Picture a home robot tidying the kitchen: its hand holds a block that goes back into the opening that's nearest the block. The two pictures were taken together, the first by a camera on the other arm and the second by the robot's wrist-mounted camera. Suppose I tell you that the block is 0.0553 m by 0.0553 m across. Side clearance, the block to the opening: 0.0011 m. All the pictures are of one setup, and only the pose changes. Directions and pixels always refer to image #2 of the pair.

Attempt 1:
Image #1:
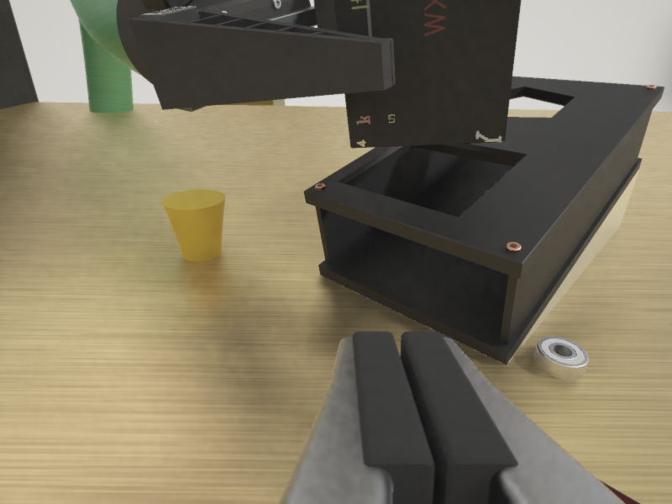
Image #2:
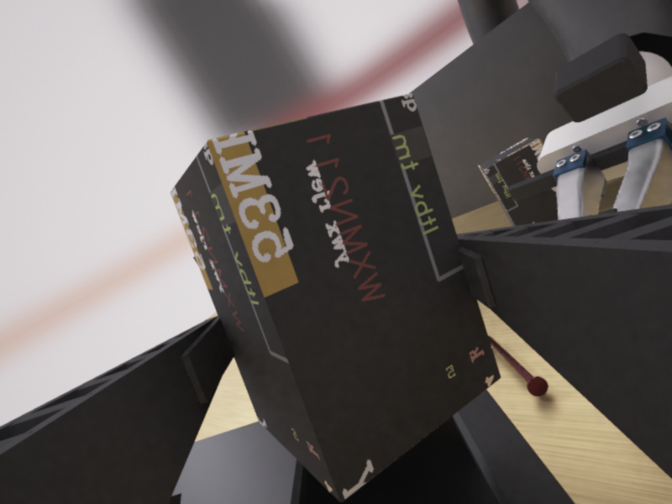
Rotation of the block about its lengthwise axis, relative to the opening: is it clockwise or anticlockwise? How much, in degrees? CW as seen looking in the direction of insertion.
Anticlockwise, 31 deg
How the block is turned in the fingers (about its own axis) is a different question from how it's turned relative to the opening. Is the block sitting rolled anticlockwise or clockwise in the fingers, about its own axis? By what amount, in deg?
Anticlockwise, 31 deg
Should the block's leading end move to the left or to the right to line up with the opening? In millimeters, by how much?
Left, 4 mm
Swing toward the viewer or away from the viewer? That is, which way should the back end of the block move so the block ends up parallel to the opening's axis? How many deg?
Toward, 1 deg
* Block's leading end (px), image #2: [369, 402]

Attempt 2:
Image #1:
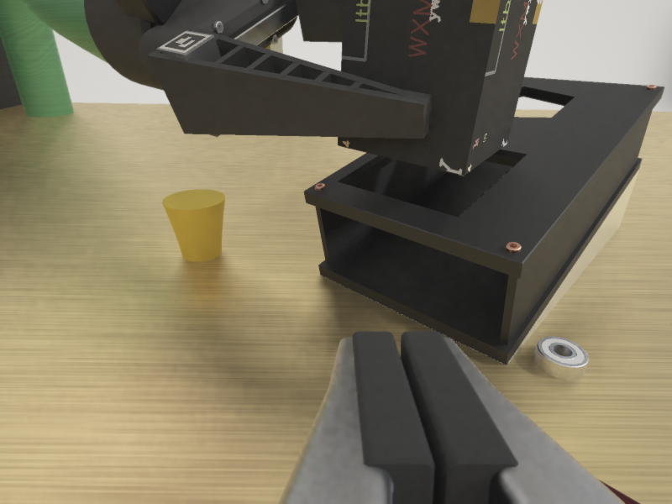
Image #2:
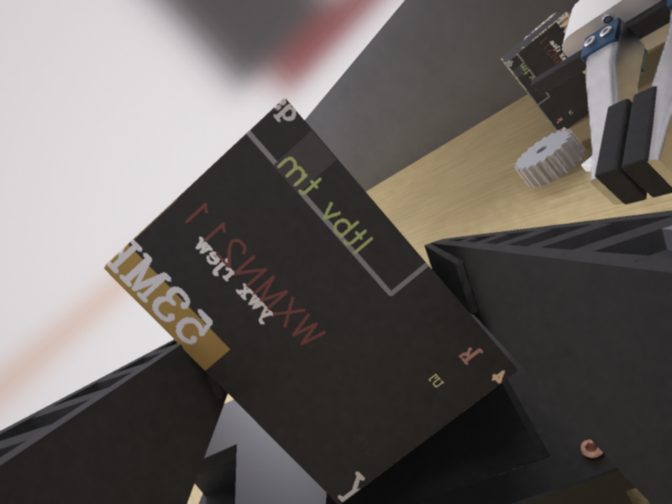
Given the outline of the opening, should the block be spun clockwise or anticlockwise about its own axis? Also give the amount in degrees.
Clockwise, 7 deg
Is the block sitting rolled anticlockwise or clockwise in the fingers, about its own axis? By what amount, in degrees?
Clockwise, 1 deg
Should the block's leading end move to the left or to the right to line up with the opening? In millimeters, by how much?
Left, 3 mm
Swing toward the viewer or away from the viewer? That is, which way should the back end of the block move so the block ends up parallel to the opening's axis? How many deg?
Toward, 6 deg
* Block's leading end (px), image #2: [406, 382]

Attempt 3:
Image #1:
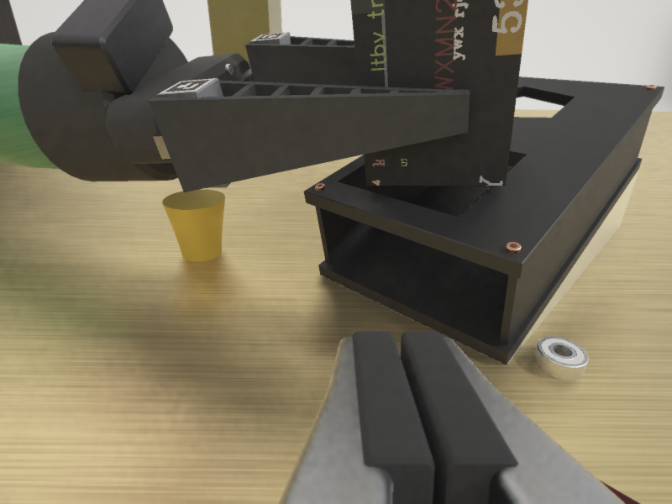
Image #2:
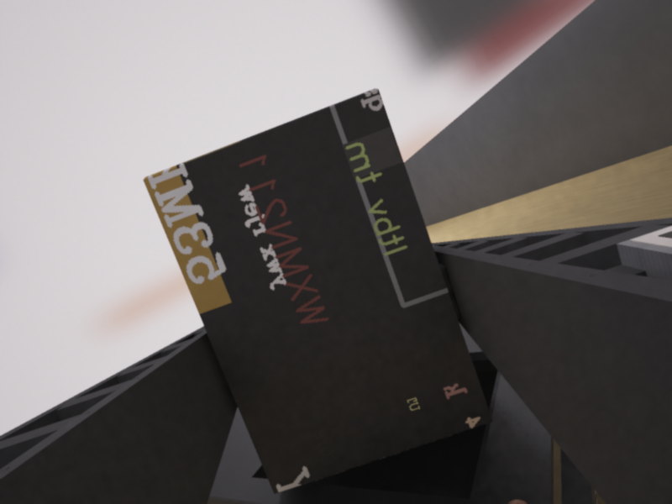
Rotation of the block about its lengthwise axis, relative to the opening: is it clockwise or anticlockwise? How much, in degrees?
Anticlockwise, 29 deg
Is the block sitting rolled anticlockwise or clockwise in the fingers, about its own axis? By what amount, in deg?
0 deg
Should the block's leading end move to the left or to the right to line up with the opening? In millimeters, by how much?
Right, 4 mm
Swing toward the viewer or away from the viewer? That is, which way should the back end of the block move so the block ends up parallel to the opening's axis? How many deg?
Toward, 1 deg
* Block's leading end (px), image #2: [371, 402]

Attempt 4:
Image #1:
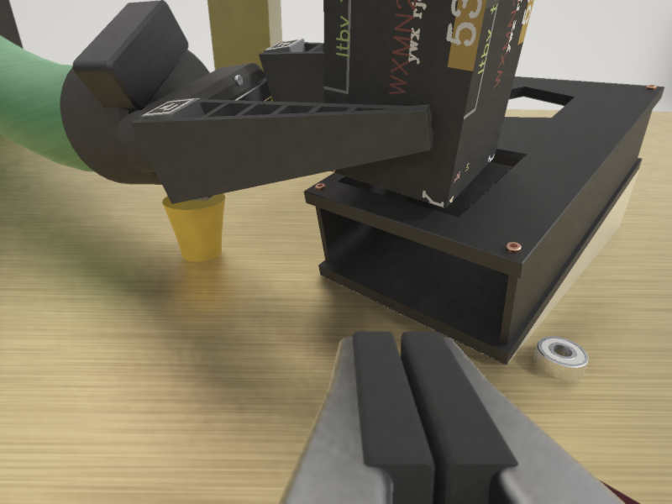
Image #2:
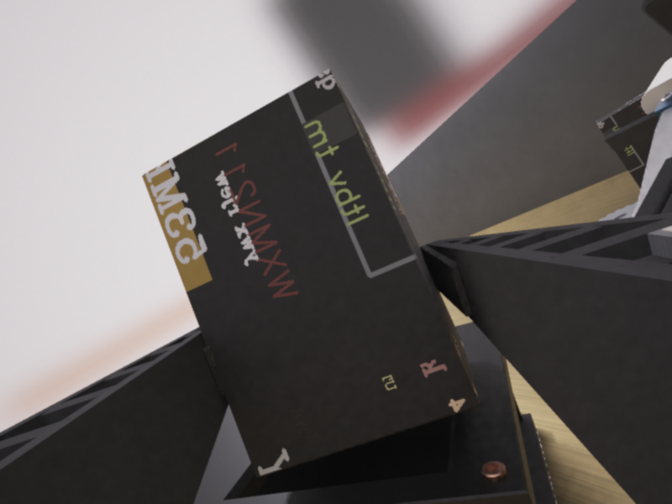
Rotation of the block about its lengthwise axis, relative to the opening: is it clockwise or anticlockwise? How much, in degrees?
Anticlockwise, 7 deg
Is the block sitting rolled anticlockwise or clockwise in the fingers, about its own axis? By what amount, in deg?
Clockwise, 11 deg
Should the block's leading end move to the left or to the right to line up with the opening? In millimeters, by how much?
Left, 7 mm
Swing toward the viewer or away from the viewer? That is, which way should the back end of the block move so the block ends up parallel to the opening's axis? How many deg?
Toward, 8 deg
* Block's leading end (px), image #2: [378, 400]

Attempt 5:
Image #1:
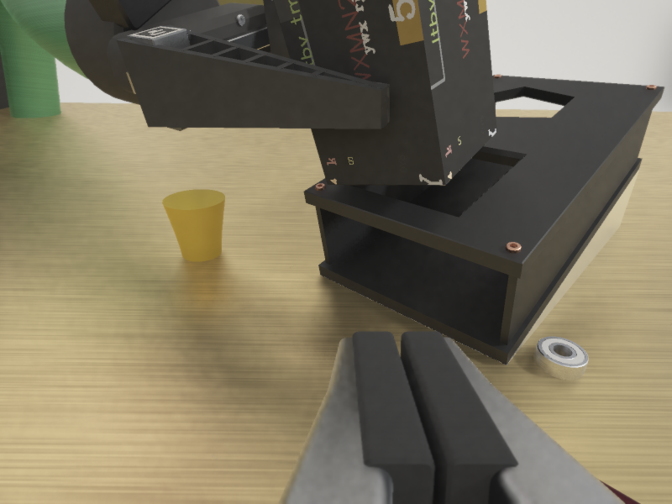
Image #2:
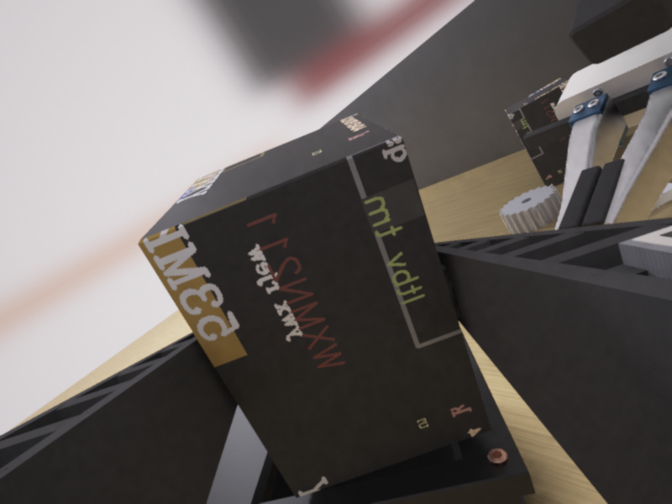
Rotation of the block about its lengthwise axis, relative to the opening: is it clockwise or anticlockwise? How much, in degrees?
Anticlockwise, 7 deg
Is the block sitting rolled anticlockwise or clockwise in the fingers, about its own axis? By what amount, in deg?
0 deg
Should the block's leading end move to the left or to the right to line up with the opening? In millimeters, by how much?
Left, 8 mm
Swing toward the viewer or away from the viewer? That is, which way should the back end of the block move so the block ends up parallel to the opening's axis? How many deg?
Away, 10 deg
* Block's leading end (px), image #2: [373, 392]
